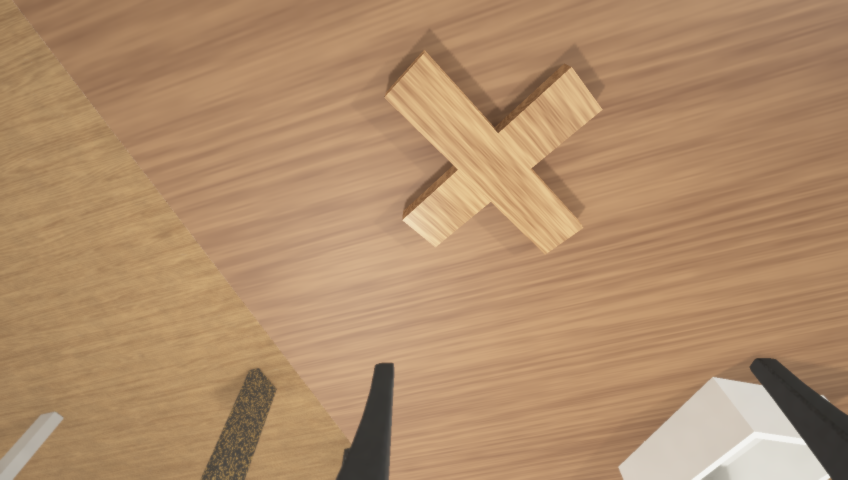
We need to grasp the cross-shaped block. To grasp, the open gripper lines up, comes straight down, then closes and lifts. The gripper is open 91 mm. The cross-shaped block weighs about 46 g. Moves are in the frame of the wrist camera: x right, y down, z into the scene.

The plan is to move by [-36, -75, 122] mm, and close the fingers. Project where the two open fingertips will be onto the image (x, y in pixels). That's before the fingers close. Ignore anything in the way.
[348, 165] and [506, 164]

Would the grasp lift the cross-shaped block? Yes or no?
No

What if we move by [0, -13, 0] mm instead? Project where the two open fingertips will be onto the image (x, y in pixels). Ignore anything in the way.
[394, 315] and [751, 311]

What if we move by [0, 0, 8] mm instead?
[396, 357] and [727, 353]

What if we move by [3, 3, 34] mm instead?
[411, 344] and [676, 340]

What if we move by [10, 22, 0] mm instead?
[432, 456] and [790, 451]

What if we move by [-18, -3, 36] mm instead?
[351, 323] and [610, 320]

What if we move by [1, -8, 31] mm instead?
[403, 311] and [673, 307]

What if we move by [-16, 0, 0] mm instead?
[329, 367] and [687, 362]
